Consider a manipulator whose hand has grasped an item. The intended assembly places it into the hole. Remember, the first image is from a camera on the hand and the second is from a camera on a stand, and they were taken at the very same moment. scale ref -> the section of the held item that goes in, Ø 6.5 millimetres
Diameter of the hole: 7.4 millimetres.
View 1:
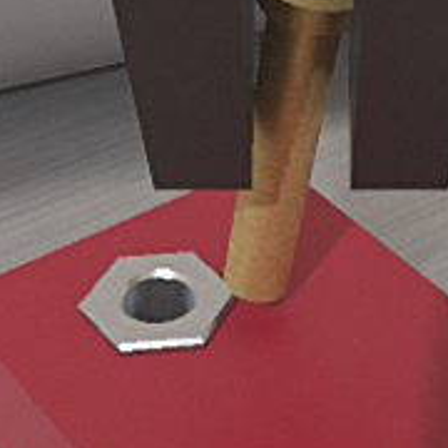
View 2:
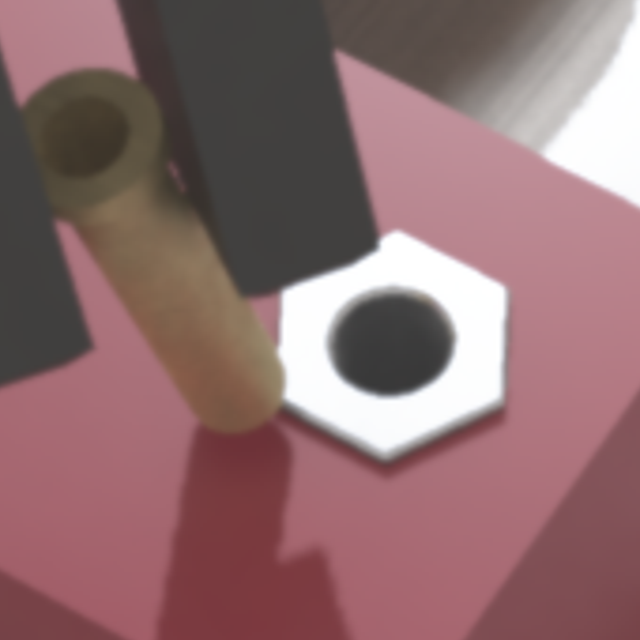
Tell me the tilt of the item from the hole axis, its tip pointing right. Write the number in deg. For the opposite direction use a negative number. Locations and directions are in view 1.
-10.4
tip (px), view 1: [255, 281]
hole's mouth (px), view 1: [158, 296]
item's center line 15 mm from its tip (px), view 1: [280, 152]
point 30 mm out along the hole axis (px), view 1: [121, 9]
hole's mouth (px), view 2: [391, 340]
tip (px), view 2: [237, 385]
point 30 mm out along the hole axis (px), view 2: [353, 58]
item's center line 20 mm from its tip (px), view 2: [141, 230]
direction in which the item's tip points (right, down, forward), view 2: [0.16, 0.35, 0.92]
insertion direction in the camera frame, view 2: [-0.01, 0.43, 0.91]
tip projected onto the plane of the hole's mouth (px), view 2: [239, 398]
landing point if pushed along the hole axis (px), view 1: [256, 293]
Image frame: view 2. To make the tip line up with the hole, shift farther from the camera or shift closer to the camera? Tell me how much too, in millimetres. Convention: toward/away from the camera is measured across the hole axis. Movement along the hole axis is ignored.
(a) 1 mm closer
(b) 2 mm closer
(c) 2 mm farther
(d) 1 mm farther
c
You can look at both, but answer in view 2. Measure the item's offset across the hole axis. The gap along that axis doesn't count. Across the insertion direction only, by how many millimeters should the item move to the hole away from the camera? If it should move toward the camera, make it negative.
+2 mm
